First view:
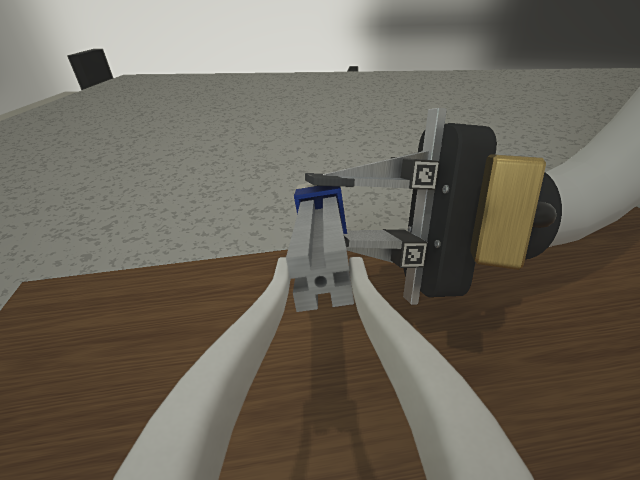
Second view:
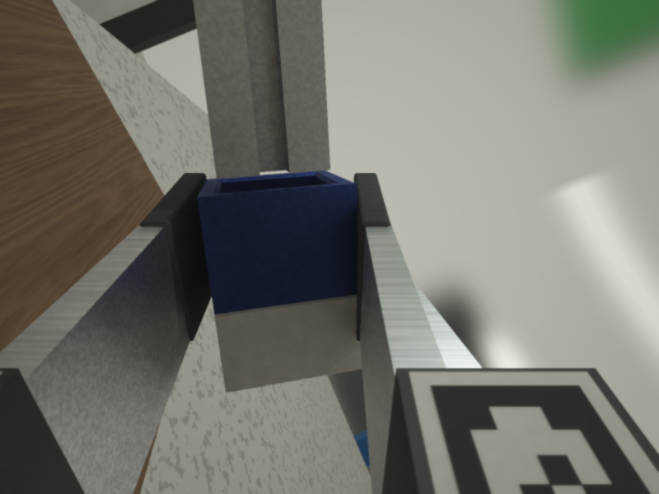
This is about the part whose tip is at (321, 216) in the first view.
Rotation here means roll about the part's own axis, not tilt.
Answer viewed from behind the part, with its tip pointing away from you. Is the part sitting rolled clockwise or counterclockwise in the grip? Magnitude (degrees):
9° counterclockwise
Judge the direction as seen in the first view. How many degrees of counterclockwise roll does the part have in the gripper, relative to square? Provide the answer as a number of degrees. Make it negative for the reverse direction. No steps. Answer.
9
